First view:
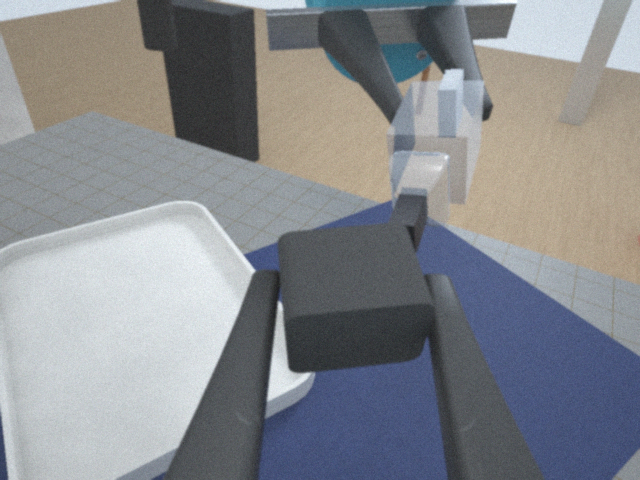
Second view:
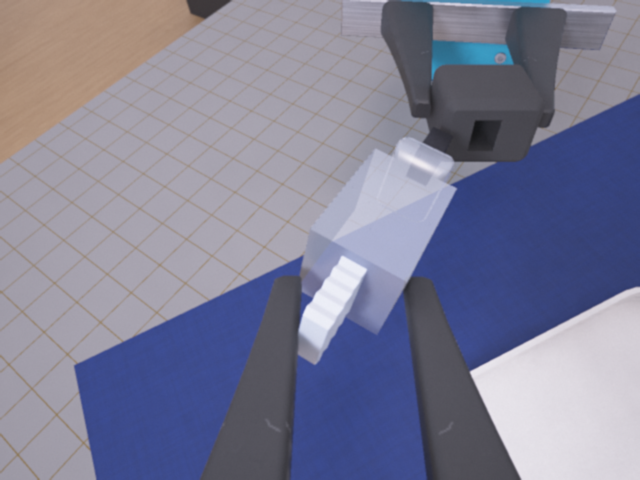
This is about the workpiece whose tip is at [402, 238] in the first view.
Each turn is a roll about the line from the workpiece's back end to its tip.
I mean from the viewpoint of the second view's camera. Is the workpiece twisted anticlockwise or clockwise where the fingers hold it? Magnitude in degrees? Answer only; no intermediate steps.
11° clockwise

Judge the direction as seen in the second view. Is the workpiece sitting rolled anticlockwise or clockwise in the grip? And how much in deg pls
11° clockwise

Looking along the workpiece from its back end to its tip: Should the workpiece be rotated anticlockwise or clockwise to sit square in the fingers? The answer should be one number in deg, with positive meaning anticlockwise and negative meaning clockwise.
+11

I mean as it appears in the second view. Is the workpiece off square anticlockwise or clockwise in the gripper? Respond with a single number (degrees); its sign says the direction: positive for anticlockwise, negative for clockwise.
-11
